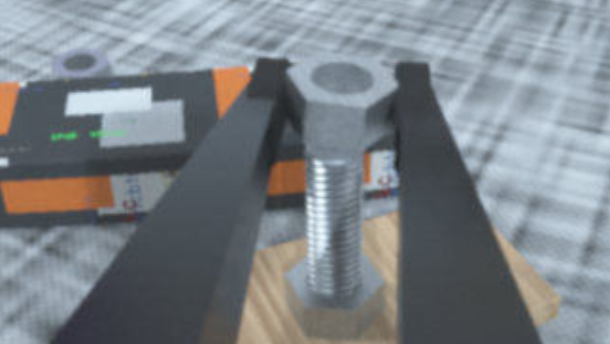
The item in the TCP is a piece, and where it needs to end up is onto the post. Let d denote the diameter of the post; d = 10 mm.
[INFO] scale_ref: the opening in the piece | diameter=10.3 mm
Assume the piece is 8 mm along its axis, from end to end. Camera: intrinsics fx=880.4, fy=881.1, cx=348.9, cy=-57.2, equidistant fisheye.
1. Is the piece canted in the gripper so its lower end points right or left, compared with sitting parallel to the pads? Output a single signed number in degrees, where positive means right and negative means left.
-5
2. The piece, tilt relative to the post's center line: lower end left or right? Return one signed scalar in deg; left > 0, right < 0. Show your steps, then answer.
Lower end at (338, 122)
10 mm back along its center line: (343, 69)
If it were straight, that would be at (338, 69)
The difference has a component of 5.0 px right
At about 6.27 px/mm, that's 5.0 / 6.27 = 0.8 mm
Its top leans asin(0.8 / 10) = 5° that way, so its lower end points left
Final answer: 5
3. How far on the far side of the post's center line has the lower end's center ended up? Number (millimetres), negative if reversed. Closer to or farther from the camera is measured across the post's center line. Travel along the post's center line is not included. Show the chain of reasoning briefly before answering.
Lower end at (338, 122), post at (334, 145)
Gap along the axis ≈ 3.9 mm
Pushed straight on, it lands at (338, 141)
Its miss has a component of 4.3 px farther from the camera
Scale that way ≈ 3.37 px/mm
Offset = 4.3 / 3.37 = 1.3 mm
Final answer: 1.3
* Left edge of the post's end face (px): (305, 145)
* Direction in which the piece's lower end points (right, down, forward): [-0.09, 0.93, 0.37]
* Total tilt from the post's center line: 5°
